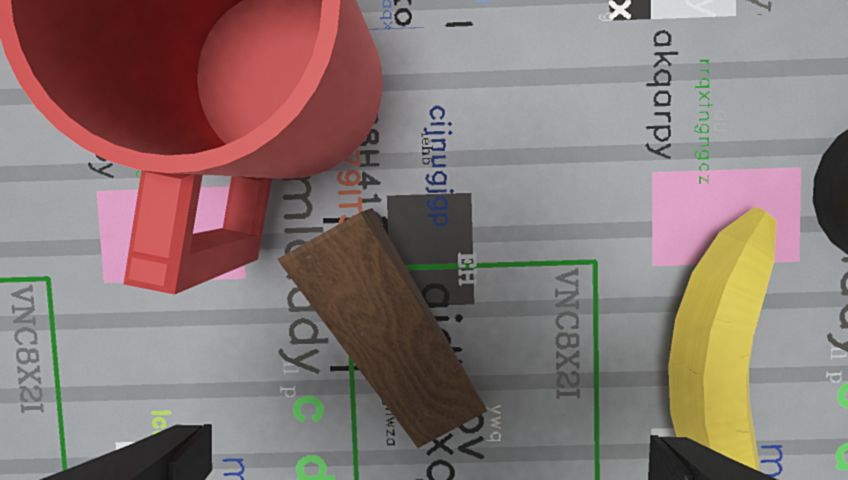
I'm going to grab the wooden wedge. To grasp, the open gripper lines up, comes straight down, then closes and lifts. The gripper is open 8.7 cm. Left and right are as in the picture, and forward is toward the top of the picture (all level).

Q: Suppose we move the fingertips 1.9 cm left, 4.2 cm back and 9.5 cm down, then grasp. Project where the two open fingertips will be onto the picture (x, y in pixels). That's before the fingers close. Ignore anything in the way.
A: (258, 448) and (499, 454)

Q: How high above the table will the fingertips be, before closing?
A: 1.2 cm

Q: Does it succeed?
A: No
